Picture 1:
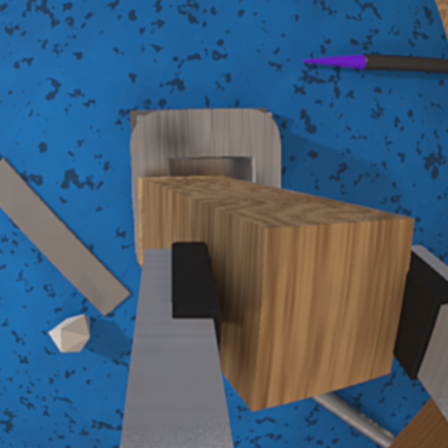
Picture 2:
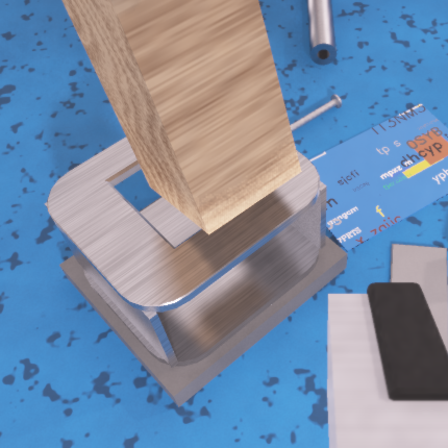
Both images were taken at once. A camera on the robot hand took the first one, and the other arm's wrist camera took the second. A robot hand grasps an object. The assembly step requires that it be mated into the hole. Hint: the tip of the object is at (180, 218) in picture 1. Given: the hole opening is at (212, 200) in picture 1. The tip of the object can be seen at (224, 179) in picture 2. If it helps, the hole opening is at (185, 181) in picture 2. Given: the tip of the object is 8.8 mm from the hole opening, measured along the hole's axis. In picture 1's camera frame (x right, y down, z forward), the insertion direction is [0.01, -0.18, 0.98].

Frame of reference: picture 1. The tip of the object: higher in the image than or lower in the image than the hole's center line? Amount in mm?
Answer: Lower, 7.1 mm

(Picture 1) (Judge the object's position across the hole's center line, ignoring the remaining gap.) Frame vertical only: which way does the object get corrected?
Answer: Toward the top
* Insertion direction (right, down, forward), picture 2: [0.00, 0.56, 0.83]
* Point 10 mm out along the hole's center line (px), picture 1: (214, 203)

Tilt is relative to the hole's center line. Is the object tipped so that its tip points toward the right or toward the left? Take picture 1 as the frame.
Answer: Its tip points toward the left.

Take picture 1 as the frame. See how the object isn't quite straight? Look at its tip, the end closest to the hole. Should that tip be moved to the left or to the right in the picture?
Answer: Right
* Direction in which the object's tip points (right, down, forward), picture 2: [0.18, 0.70, 0.69]

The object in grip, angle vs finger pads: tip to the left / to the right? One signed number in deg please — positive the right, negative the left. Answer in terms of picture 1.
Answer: -15
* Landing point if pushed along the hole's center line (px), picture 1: (180, 215)
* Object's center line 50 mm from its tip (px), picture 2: (175, 45)
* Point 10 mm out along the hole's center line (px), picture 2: (180, 162)

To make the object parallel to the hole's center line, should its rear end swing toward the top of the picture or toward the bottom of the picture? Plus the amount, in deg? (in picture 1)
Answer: 0°
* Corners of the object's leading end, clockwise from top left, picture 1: (138, 177), (220, 176), (219, 256), (139, 262)
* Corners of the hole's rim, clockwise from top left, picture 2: (108, 180), (195, 125), (263, 182), (174, 245)
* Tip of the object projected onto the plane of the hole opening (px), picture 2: (227, 195)

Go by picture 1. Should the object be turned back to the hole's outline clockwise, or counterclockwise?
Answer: counterclockwise
